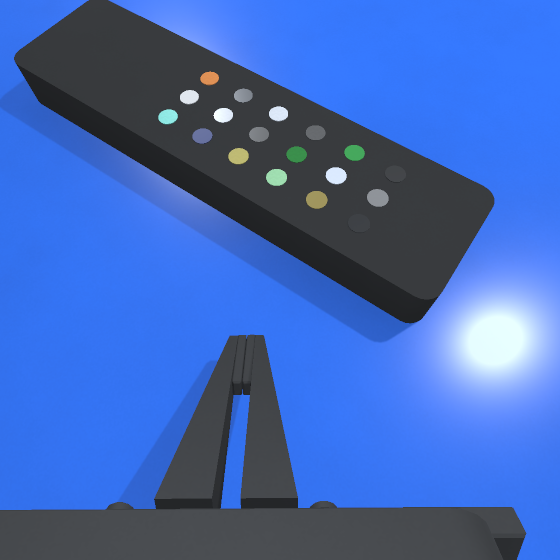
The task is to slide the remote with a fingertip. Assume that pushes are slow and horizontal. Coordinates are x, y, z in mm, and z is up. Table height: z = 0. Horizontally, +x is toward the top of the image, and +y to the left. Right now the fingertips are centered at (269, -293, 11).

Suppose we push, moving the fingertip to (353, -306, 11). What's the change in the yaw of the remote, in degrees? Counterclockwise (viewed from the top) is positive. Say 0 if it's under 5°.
23

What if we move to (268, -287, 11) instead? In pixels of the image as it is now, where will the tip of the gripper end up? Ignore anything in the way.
(226, 343)

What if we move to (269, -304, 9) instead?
(283, 342)

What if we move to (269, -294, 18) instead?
(247, 332)

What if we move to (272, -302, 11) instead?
(274, 328)
